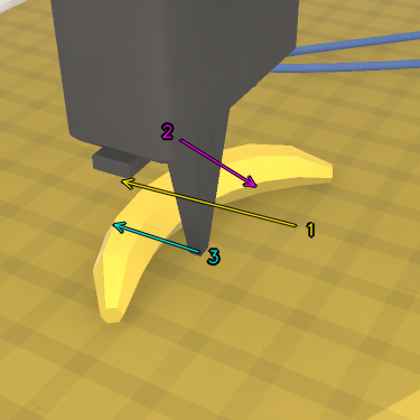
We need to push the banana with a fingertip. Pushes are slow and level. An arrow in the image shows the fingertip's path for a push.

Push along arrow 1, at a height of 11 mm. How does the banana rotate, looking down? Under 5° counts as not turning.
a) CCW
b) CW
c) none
a
